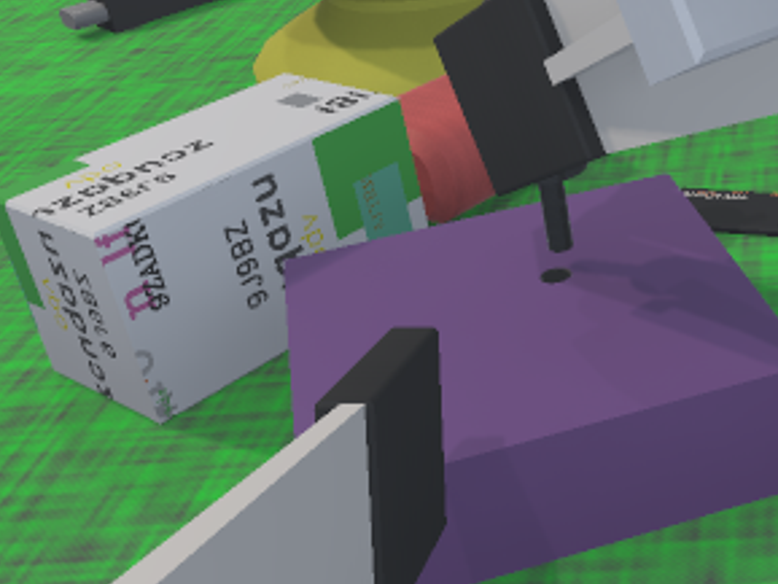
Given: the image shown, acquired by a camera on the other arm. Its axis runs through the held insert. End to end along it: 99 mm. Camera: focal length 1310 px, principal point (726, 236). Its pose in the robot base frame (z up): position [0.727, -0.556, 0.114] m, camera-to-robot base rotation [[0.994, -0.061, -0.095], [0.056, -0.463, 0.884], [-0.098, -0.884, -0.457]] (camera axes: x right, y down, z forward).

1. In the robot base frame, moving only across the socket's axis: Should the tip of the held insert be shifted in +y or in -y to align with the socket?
-y

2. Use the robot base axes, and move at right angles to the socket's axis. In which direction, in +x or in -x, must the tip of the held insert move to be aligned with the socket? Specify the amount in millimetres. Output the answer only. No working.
1 mm -x

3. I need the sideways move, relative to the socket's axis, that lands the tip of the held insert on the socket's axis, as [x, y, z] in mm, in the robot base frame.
[-0.6, -3.8, 0.0]

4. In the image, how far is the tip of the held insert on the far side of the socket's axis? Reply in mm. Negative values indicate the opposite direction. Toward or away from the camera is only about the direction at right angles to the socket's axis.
4

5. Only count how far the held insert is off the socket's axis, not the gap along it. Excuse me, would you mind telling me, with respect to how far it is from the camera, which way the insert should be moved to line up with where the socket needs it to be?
Nearer the camera

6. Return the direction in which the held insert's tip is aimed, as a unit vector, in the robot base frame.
[-0.01, -0.02, -1.00]
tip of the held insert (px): (561, 247)
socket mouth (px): (555, 275)
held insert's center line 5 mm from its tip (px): (556, 217)
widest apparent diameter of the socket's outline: 30 px
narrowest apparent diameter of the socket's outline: 14 px
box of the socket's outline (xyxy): [541, 268, 570, 282]
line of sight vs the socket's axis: 62 degrees
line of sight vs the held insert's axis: 64 degrees
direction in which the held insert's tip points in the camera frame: [0.08, 0.89, 0.44]
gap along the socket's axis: 3 mm
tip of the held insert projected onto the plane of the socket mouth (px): (563, 263)
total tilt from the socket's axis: 1 degree
